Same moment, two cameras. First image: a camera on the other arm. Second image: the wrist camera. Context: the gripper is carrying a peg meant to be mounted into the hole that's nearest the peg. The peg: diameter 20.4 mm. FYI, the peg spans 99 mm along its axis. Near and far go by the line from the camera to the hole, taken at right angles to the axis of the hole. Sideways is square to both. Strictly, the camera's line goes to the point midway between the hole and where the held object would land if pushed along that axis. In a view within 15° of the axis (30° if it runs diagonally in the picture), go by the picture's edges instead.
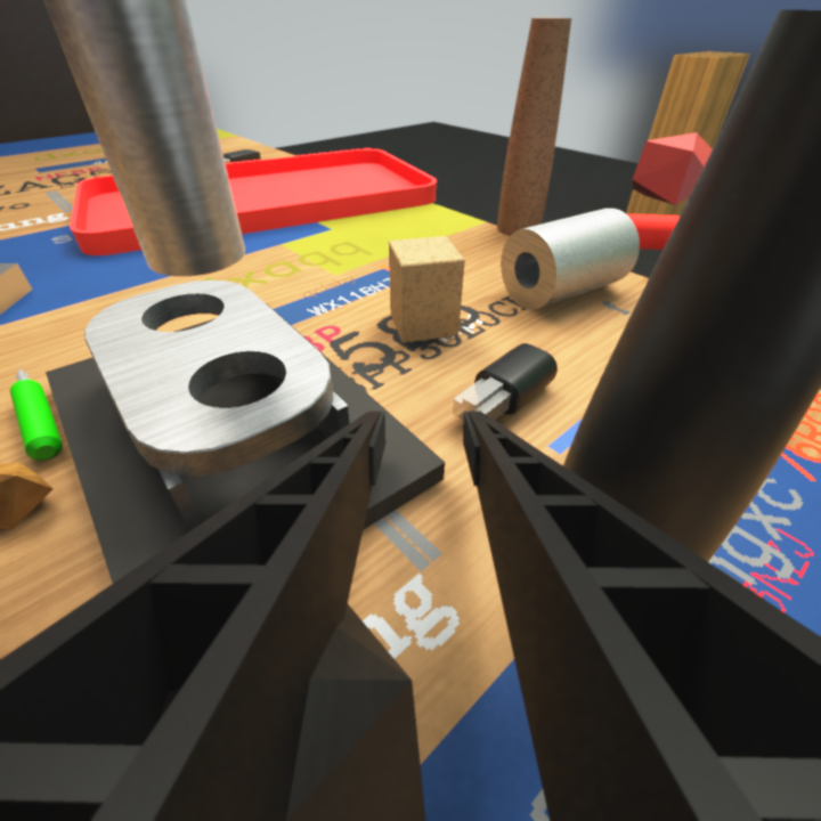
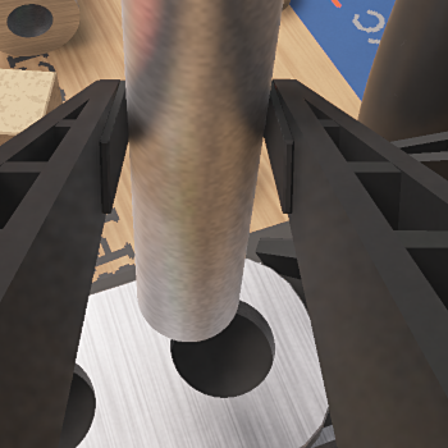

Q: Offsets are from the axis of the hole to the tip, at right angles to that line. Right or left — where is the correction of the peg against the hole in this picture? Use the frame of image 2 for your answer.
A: Right
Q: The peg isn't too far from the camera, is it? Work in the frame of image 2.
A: No, it isn't.
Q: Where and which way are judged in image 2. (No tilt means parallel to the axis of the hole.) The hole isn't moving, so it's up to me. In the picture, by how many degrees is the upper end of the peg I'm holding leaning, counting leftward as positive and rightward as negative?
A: -2°
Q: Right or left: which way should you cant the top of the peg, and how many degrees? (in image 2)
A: Left, 2 degrees
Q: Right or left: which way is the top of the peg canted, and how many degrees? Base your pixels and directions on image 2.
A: Right, 2 degrees
